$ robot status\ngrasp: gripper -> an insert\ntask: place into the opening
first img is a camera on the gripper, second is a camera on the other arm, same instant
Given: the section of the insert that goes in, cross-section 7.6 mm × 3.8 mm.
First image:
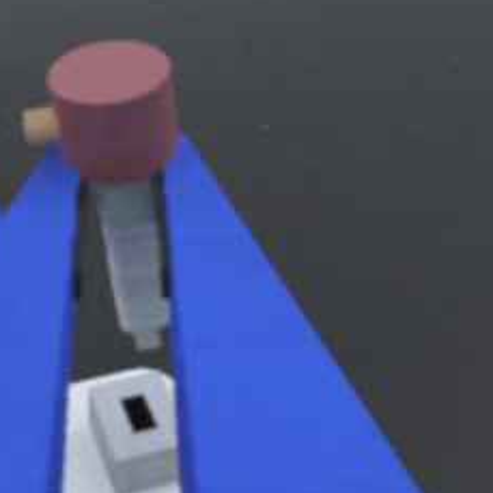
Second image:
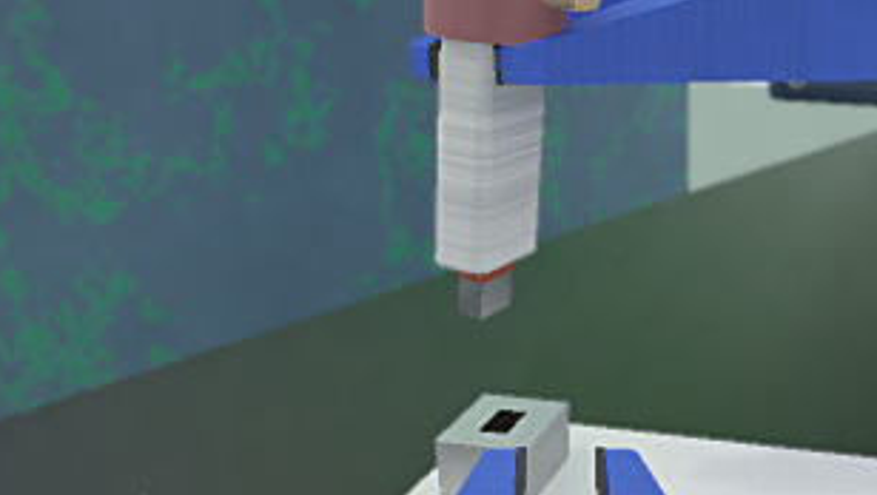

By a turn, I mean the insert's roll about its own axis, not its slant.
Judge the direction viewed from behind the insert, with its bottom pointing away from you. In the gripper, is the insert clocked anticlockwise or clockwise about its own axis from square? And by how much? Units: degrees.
anticlockwise, 8.1 deg
